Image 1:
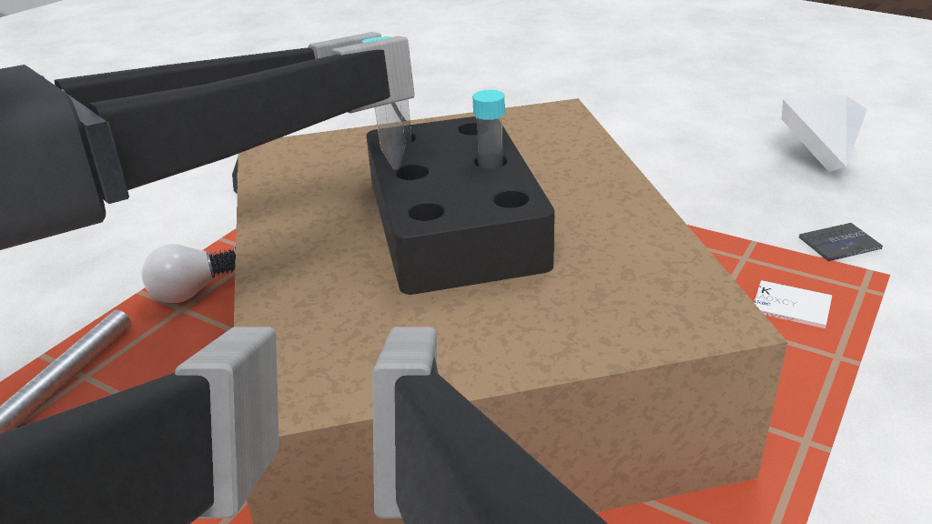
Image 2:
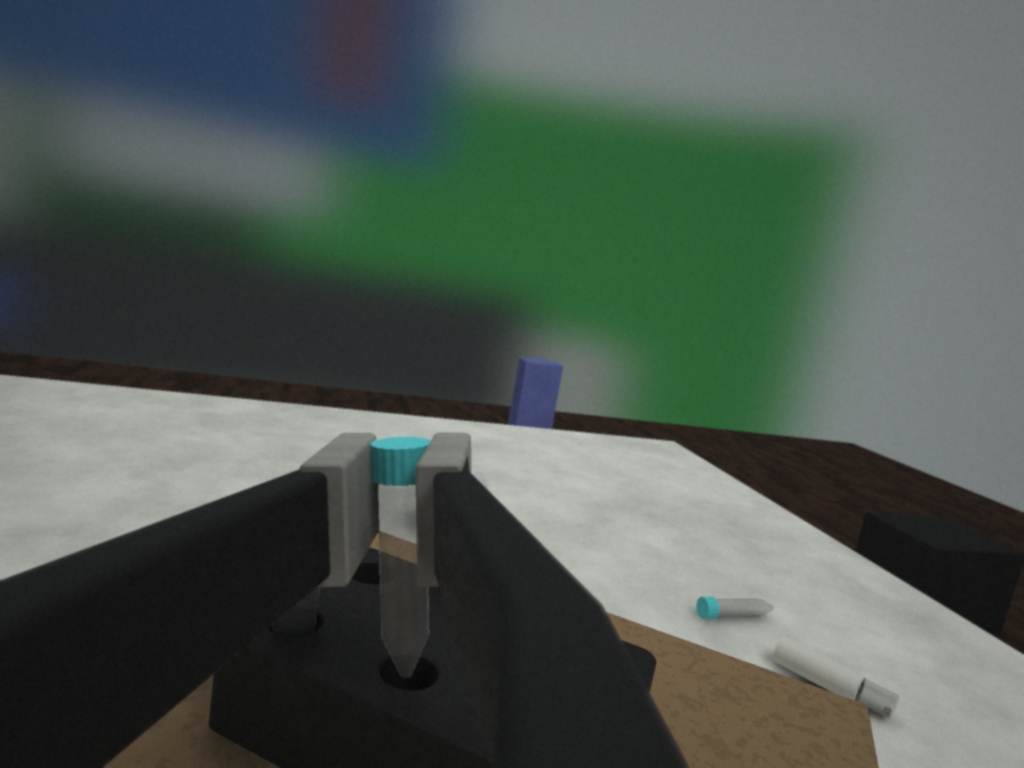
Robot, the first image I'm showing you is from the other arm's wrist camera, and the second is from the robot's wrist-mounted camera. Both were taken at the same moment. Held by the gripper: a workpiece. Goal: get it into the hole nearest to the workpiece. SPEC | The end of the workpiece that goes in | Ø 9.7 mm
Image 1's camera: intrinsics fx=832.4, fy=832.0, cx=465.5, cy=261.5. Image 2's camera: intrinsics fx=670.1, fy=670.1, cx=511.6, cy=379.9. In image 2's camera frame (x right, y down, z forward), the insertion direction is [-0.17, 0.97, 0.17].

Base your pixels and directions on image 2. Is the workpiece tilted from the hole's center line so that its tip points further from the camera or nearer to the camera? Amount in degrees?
4 degrees nearer
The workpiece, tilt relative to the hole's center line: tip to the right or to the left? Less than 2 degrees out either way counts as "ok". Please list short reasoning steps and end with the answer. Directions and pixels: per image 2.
Tip at (406, 674)
30 mm back along its center line: (403, 533)
If it were straight, that would be at (427, 538)
The difference has a component of 24.6 px to the left
At about 5.04 px/mm, that's 24.6 / 5.04 = 4.9 mm
Its rear end leans asin(4.9 / 30) = 9° that way, so its tip points to the right
So: right
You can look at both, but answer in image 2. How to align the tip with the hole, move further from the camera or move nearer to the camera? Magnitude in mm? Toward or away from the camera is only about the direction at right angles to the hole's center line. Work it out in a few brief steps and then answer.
Image 2: tip at (406, 674), hole at (409, 670)
Image 1: tip at (396, 168), hole at (412, 171)
Let g be the gap along the axis, d the offset away from image 2's camera, and s the offset to the right in image 2
s ≈ -0.5 mm
In image 2 it looks -0.9 mm out along the axis: 0.83 g + 0.56 d = -0.9
In image 1 it looks -6.0 mm across the axis (right is positive): 0.84 d + 0.55 s = -6.0
Solving: g = 3.5 mm, d = -6.8 mm
So: 6.8 mm further
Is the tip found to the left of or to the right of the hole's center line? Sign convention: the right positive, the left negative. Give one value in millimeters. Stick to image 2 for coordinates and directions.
-0.5
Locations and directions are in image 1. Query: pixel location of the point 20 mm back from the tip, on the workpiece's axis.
(389, 117)
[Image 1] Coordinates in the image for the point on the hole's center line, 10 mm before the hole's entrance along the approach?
(409, 148)
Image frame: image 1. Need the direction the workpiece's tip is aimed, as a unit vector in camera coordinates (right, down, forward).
[0.10, 0.91, 0.41]
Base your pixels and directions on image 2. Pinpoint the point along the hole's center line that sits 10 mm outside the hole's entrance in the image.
(415, 628)
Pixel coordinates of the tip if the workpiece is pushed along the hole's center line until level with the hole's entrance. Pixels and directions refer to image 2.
(403, 689)
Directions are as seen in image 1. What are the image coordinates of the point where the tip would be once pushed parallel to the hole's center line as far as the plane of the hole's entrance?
(397, 176)
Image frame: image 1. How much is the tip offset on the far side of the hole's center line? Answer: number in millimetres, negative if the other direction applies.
-3.3
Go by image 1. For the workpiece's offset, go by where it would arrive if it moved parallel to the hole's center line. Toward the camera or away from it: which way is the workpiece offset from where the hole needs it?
Toward
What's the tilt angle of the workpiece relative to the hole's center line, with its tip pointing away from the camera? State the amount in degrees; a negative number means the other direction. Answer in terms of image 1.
-10
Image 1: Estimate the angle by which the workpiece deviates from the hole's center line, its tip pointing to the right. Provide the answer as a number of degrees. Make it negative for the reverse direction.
+2
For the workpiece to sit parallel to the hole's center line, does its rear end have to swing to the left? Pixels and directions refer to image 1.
no
